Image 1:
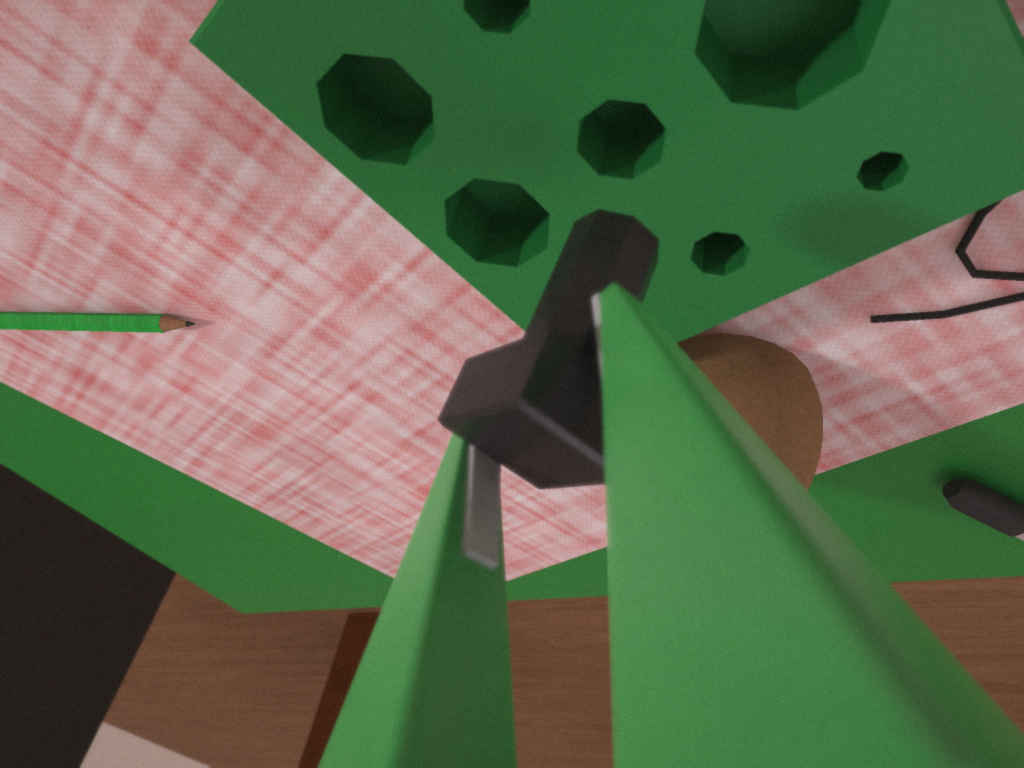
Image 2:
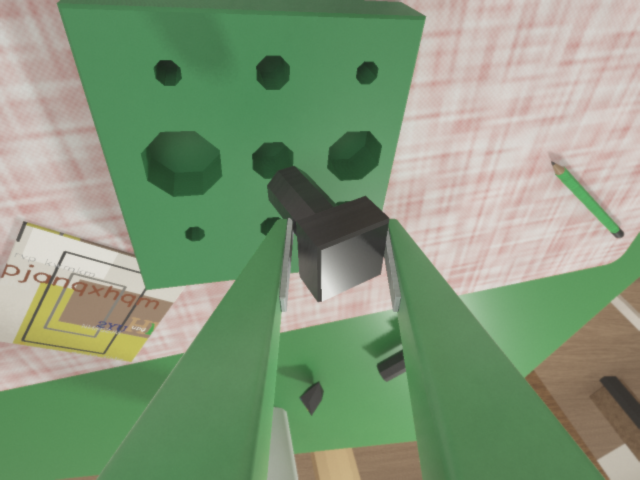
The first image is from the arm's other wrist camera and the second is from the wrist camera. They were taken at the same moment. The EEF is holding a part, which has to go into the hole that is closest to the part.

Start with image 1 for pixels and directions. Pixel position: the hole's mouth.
(620, 141)
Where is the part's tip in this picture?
(616, 241)
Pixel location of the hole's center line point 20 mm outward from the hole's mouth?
(612, 196)
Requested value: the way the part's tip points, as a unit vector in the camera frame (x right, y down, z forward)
[0.37, -0.83, 0.42]
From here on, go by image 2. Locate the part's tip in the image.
(287, 186)
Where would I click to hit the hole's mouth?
(273, 161)
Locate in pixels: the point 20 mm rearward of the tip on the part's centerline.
(311, 214)
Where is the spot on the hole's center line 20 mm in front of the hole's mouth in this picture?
(280, 185)
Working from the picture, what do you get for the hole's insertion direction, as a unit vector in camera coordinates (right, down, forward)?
[-0.23, -0.65, 0.72]
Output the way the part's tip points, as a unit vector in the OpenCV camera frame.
[-0.49, -0.59, 0.64]
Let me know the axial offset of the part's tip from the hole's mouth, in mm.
28.4
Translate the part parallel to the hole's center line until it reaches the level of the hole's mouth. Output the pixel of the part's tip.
(276, 151)
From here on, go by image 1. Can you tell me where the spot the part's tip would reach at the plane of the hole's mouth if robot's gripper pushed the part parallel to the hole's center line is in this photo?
(628, 159)
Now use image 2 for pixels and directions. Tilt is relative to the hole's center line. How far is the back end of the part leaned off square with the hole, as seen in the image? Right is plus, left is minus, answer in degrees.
16°
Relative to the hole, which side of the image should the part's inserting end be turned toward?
Right
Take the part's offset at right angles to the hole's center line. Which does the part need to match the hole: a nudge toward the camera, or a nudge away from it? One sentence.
It needs a nudge away from the camera.
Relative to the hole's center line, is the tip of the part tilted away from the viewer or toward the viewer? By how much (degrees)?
4° toward
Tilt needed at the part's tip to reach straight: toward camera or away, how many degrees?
Away, 4°
